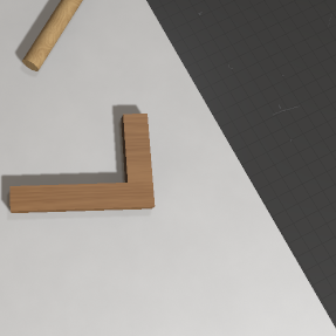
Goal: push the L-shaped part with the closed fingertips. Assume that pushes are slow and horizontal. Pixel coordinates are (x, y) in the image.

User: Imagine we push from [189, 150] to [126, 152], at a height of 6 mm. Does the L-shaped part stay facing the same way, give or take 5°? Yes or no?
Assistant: No
